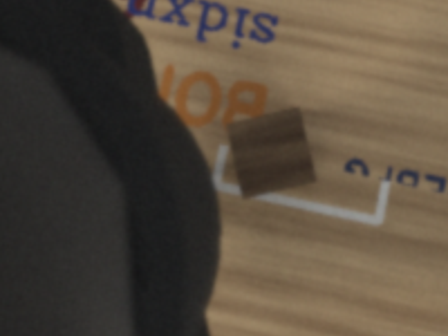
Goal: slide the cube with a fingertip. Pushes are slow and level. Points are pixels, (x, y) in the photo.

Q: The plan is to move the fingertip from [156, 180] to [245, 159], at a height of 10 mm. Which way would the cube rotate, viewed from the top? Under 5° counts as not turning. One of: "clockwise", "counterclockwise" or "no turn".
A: no turn
